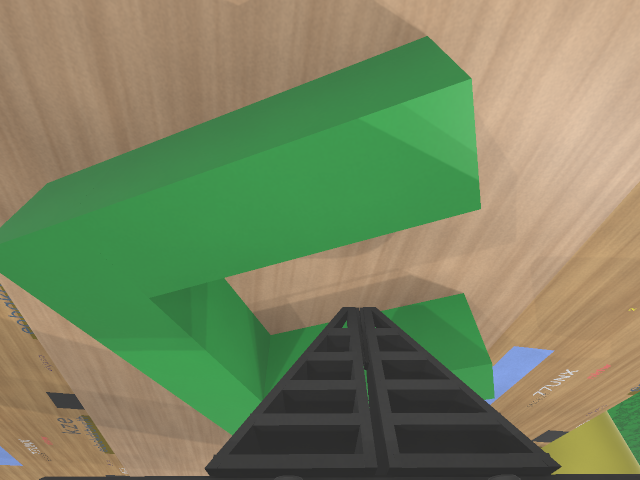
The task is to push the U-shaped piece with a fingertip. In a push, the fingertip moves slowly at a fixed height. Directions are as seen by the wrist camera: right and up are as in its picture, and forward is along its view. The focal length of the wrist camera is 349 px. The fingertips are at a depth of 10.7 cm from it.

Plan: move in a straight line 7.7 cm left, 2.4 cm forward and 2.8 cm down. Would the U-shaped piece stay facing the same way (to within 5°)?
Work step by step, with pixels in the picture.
The push goes from (358, 311) to (146, 372).
In the picture, it goes mostly left.
The center of mass is at (272, 310). Projected to the push's height, it's at (269, 332).
The push's line passes through the center of mass.
Pushing left, through the center of mass, slides it with almost no turn.
Answer: Yes

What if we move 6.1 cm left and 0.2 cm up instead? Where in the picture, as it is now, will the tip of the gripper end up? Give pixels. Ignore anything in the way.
(157, 304)

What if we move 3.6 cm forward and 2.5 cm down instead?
(348, 353)

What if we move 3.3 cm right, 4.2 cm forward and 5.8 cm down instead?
(424, 426)

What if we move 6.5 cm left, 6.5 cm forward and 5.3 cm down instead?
(212, 391)
